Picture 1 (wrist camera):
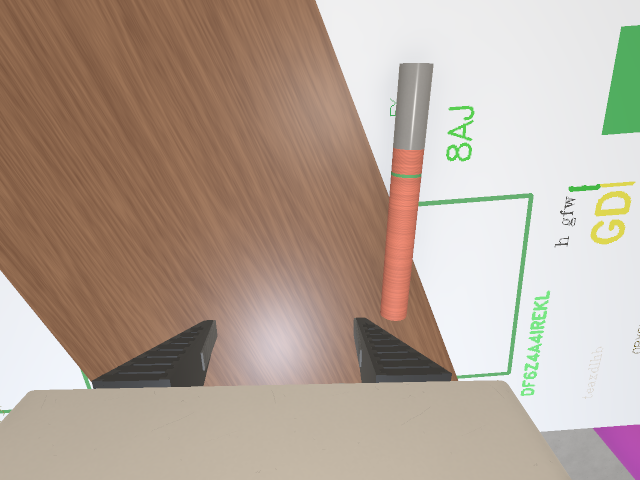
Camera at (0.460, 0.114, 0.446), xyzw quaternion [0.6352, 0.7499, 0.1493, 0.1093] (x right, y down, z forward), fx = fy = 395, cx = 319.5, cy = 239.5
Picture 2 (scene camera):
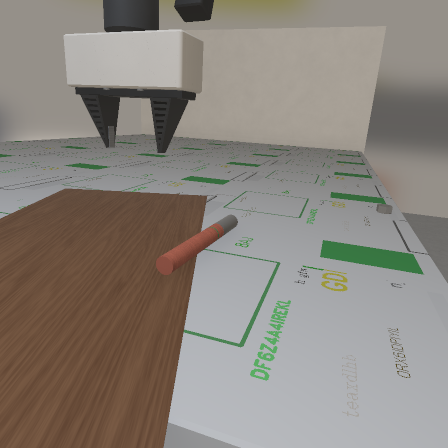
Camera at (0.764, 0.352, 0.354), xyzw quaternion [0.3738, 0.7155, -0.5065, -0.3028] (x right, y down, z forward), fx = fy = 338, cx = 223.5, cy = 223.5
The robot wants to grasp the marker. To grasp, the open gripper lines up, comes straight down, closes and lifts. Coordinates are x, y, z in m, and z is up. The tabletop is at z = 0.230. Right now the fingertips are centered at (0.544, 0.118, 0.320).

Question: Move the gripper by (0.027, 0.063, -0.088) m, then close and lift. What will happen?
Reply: It's held firmly, and lifts cleanly.

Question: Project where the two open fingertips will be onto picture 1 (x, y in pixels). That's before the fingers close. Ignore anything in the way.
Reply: (347, 296) and (429, 295)

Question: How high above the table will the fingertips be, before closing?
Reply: 0.002 m

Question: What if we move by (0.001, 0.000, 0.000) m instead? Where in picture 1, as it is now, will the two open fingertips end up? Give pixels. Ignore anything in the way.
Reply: (216, 331) and (352, 328)

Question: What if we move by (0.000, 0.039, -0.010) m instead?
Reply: (319, 326) and (444, 323)
